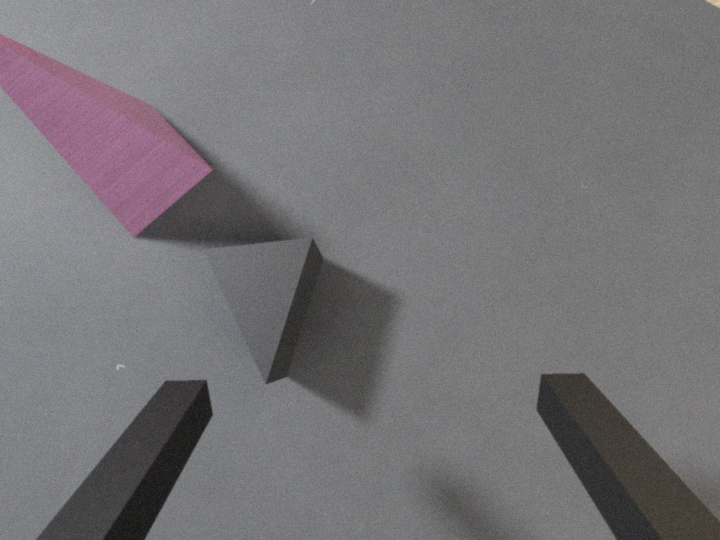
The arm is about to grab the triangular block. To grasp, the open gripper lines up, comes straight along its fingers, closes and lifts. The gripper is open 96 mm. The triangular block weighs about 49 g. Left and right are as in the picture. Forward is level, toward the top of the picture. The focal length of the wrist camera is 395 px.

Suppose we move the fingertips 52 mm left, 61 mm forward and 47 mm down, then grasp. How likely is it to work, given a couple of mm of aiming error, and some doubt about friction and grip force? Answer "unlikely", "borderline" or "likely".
borderline

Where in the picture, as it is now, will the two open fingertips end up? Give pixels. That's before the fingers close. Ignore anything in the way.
(147, 242) and (362, 236)

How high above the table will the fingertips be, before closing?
34 mm
